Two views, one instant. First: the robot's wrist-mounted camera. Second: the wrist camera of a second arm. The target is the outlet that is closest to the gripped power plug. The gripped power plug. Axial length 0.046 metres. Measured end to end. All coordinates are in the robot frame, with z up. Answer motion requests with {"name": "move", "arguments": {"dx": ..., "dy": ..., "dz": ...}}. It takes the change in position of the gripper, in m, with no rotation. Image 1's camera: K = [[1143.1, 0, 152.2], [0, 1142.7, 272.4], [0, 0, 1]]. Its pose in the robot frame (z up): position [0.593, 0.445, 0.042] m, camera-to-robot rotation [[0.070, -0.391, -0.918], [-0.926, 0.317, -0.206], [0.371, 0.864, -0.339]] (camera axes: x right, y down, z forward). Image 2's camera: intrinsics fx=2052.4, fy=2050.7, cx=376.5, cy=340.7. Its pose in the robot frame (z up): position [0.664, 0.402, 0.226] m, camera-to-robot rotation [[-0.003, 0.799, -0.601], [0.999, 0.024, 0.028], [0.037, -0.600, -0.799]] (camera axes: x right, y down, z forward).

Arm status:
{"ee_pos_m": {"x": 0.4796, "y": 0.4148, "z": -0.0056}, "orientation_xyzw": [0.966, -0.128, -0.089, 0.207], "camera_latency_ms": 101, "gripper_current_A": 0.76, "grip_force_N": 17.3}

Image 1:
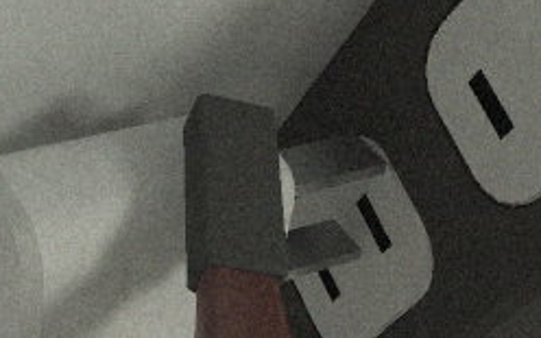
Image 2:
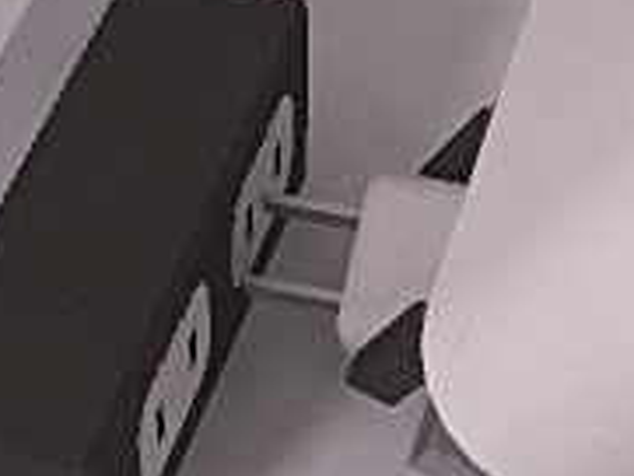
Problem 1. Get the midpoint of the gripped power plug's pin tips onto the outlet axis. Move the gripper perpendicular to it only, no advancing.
{"name": "move", "arguments": {"dx": -0.0067, "dy": 0.0020, "dz": 0.0035}}
